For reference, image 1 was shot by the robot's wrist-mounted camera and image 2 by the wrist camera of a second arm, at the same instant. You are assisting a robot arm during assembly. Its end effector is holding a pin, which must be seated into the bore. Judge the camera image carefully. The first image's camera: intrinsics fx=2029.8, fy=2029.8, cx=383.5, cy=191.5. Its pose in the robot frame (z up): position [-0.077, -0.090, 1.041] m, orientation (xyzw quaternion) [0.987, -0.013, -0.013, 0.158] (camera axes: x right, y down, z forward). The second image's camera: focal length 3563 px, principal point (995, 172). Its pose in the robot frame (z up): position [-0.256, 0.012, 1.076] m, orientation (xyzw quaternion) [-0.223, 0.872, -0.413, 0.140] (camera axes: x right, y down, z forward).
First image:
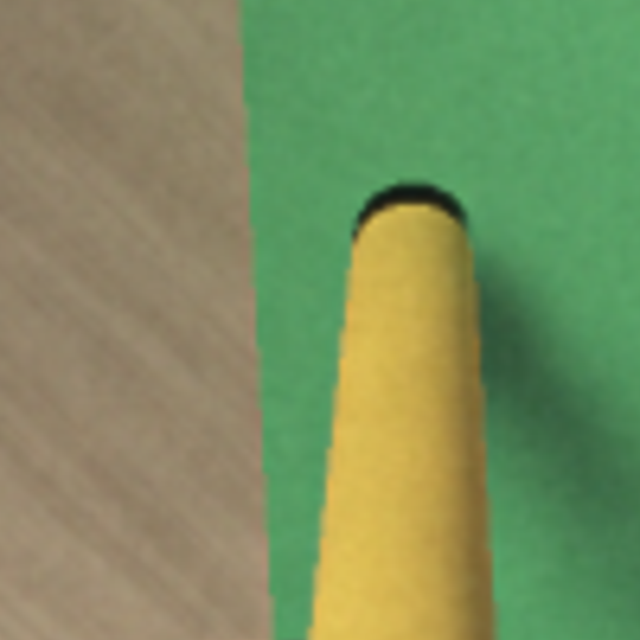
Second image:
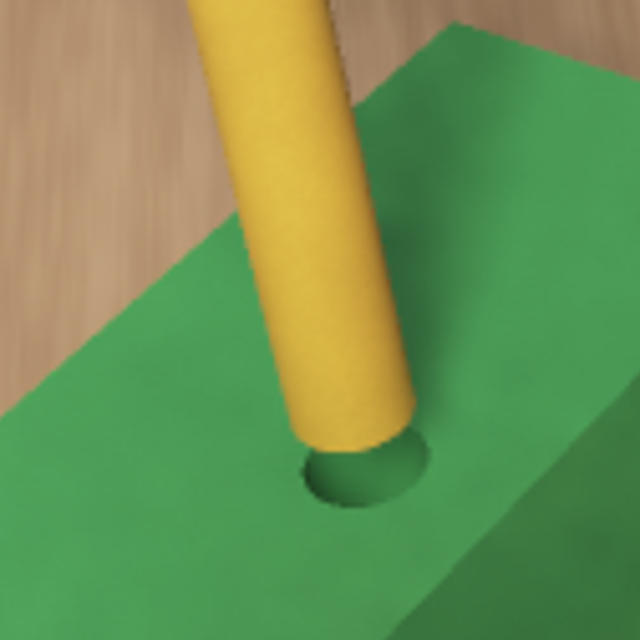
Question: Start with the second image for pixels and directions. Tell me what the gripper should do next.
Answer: It's lined up and straight, so slide it straight in.
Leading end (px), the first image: (412, 262)
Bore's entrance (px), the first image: (413, 238)
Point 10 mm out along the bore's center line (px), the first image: (412, 276)
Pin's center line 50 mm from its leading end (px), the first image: (406, 523)
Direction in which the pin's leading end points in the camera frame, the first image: [0.02, -0.31, 0.95]
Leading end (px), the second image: (353, 409)
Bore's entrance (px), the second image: (366, 463)
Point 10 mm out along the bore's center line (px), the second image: (346, 379)
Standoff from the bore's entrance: 6.5 mm
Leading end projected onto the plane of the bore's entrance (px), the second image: (365, 464)
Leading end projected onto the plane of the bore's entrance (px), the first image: (413, 238)
